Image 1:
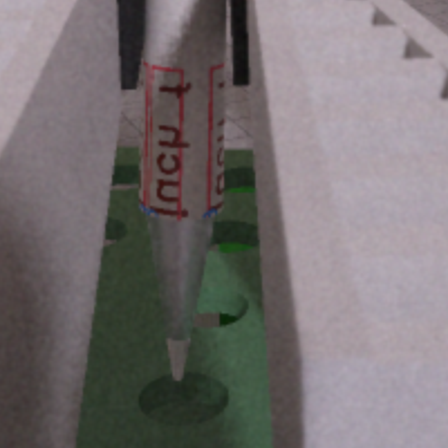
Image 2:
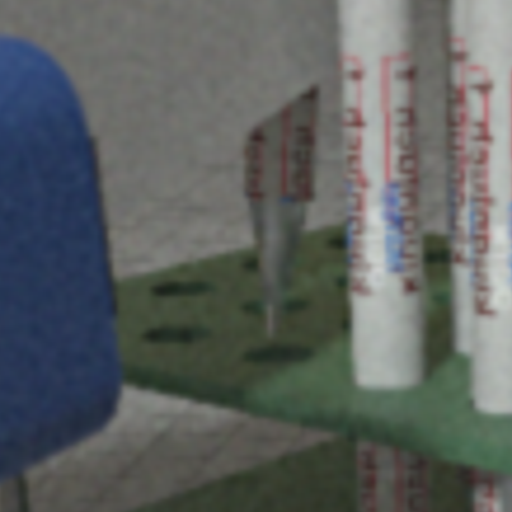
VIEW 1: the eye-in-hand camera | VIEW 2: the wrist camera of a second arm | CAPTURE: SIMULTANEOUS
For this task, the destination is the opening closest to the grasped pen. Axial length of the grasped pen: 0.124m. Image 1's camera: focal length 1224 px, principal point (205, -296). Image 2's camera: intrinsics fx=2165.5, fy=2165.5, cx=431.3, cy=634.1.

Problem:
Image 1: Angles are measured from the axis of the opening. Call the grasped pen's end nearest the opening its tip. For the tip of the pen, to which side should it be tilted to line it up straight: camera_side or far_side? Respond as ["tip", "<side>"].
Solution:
["tip", "far_side"]

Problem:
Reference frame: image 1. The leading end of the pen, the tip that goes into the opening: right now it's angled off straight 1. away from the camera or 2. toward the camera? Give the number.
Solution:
2

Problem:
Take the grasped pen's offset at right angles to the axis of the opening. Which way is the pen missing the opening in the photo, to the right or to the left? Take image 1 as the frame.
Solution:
It's missing it to the left.

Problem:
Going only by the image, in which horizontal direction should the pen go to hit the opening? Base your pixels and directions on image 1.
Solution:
Rightward

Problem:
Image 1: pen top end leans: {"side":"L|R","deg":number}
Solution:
{"side":"R","deg":3.3}

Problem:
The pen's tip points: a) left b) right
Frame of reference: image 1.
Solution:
a
